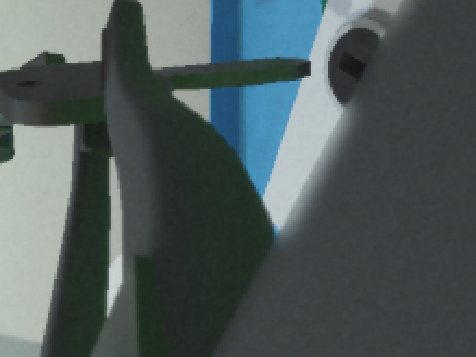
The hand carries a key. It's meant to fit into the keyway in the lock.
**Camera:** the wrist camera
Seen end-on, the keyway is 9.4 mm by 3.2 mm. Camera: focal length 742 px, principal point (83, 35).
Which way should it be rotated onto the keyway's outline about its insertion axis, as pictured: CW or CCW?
CW

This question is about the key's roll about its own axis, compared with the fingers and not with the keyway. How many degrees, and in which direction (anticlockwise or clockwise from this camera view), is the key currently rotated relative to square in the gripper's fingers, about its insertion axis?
24.6°, anticlockwise

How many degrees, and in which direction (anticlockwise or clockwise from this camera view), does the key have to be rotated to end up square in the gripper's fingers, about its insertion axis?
24.6°, clockwise

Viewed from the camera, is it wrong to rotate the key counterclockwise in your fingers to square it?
Yes

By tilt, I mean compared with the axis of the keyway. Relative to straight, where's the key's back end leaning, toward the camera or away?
It's leaning away from the camera.

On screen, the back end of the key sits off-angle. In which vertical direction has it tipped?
Down

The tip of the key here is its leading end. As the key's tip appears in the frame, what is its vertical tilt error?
Tip tilted up

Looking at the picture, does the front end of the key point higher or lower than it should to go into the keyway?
higher

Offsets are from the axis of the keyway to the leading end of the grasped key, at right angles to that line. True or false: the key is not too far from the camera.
False

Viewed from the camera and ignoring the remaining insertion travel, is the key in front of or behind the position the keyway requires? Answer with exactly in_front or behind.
behind

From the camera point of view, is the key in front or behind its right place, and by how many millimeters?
Behind, 5 mm
